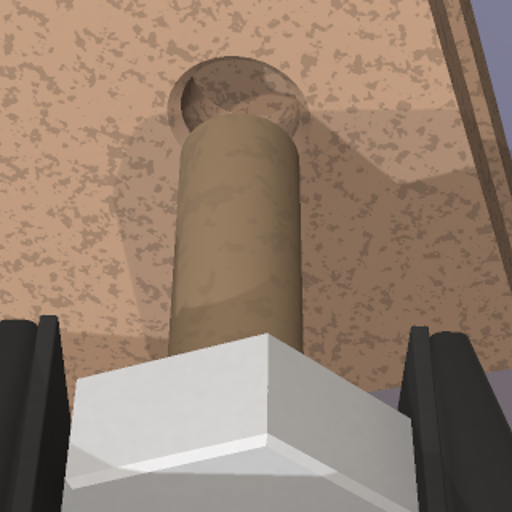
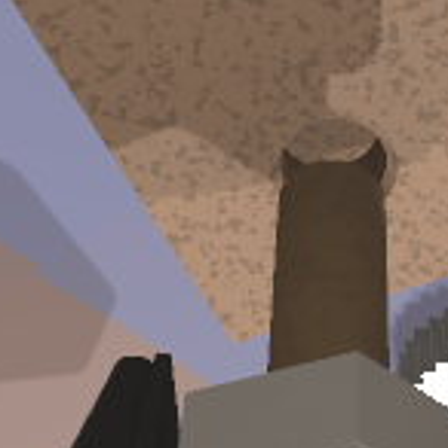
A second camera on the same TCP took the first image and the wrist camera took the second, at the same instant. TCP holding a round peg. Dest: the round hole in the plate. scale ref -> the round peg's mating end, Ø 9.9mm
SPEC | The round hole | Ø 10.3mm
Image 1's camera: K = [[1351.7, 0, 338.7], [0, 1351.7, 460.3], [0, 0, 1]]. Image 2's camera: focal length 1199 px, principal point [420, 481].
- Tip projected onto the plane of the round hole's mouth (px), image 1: [246, 122]
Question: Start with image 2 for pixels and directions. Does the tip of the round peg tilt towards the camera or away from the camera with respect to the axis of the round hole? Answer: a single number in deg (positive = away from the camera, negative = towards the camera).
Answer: 1
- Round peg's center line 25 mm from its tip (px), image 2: [327, 401]
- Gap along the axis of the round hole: 5.4 mm
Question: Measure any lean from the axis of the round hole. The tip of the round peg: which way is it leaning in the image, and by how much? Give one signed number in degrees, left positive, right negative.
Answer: -5°
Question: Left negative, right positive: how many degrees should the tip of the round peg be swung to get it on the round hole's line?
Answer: -5°
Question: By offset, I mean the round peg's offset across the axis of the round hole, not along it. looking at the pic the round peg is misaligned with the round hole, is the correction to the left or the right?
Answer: to the right
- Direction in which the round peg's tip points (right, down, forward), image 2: [-0.03, -0.78, 0.62]
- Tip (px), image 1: [239, 162]
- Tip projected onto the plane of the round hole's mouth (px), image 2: [327, 167]
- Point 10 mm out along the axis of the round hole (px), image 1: [225, 193]
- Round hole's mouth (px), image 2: [334, 170]
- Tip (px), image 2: [332, 203]
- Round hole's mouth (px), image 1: [239, 118]
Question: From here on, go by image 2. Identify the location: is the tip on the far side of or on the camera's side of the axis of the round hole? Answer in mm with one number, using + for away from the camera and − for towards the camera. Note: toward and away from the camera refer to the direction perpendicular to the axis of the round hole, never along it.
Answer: -0.4
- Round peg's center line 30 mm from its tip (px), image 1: [234, 440]
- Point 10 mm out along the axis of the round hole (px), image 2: [343, 238]
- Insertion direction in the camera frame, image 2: [-0.12, -0.79, 0.61]
